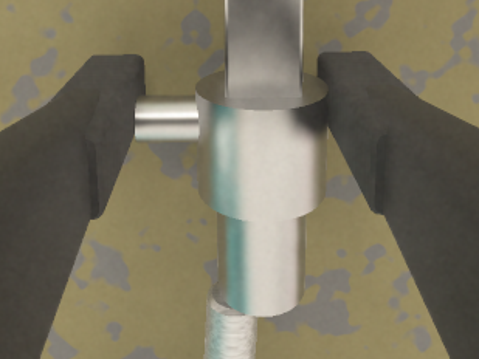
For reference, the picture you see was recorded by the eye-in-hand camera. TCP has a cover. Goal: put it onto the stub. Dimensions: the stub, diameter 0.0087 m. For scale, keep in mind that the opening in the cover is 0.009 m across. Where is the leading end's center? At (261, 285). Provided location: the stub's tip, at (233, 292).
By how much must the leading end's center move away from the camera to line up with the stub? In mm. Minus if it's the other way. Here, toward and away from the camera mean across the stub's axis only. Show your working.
Leading end at (261, 285), stub at (233, 292)
Gap along the axis ≈ 0.6 mm
Pushed straight on, it lands at (260, 288)
Its miss has a component of 7.5 px further from the camera
Scale that way ≈ 4.23 px/mm
Offset = 7.5 / 4.23 = 1.8 mm
Answer: -1.8
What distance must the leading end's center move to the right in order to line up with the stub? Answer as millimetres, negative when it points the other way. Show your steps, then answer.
Leading end at (261, 285), stub at (233, 292)
Gap along the axis ≈ 0.6 mm
Pushed straight on, it lands at (260, 288)
Its miss has a component of 27.3 px to the right
Scale that way ≈ 5.97 px/mm
Offset = 27.3 / 5.97 = 4.6 mm
Answer: -4.6
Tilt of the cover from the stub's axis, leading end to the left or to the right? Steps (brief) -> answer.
Leading end at (261, 285)
30 mm back along its center line: (261, 117)
If it were straight, that would be at (272, 117)
The difference has a component of 11.3 px to the left
At about 6.31 px/mm, that's 11.3 / 6.31 = 1.8 mm
Its back end leans asin(1.8 / 30) = 3° that way, so its leading end points to the right
Answer: Right
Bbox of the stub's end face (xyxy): [212, 277, 254, 308]
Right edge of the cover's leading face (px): (304, 287)
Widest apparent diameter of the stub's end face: 43 px
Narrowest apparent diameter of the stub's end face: 31 px
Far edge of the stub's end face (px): (234, 278)
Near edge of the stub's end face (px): (231, 308)
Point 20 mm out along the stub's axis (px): (239, 182)
